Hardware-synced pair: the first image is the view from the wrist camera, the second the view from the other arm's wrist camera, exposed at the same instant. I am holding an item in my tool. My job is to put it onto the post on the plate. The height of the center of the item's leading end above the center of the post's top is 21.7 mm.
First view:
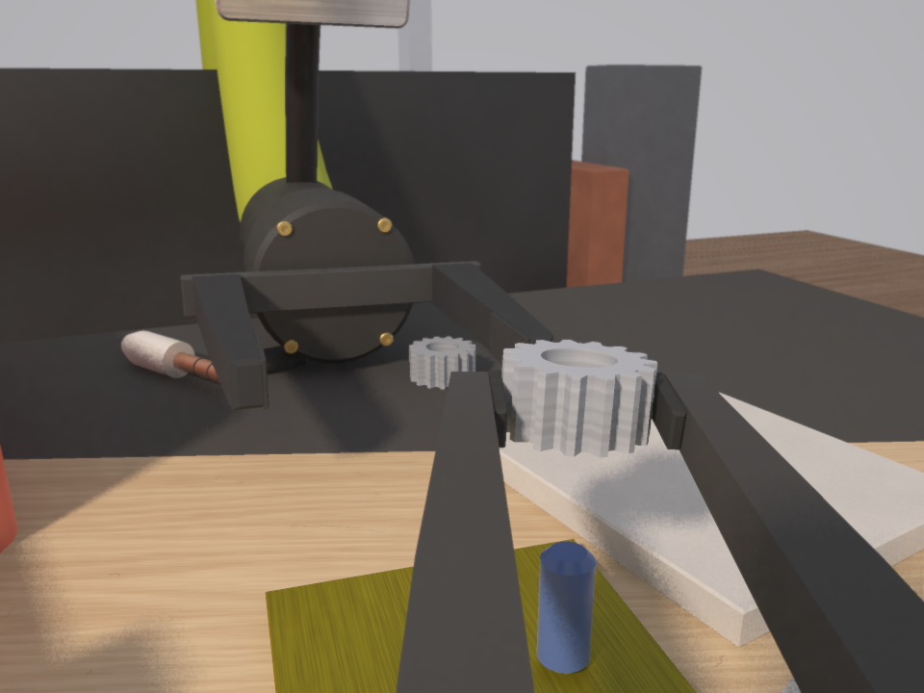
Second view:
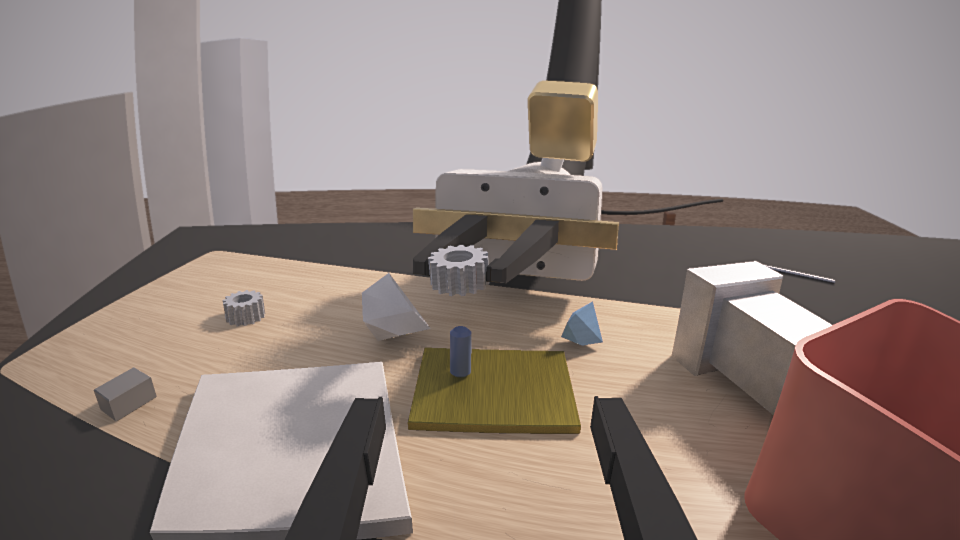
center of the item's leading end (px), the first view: x=573, y=429
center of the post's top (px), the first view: x=568, y=551
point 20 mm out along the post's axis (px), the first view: x=573, y=441
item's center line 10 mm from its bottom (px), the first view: x=578, y=368
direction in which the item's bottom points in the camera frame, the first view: [-0.04, 0.97, 0.25]
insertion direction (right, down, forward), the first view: [0.00, 0.95, 0.32]
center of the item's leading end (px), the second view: x=460, y=282
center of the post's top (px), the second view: x=460, y=329
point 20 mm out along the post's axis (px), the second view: x=460, y=285
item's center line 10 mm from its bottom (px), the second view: x=458, y=260
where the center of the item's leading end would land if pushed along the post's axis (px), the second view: x=459, y=330
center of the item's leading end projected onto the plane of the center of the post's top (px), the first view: x=567, y=548
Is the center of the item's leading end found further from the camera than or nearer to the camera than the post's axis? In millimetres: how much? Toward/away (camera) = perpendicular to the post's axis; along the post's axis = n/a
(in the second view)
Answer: nearer, 0.9 mm
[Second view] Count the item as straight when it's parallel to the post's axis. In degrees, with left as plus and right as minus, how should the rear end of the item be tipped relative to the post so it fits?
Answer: -4°
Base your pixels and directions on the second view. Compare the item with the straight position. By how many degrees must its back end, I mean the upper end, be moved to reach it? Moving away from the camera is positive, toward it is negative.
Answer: +3°
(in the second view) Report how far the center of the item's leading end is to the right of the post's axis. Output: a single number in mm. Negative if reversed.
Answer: -0.4
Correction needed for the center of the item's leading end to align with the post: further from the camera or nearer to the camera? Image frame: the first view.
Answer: nearer
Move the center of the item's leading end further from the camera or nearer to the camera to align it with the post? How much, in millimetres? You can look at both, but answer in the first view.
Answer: nearer, 1.0 mm
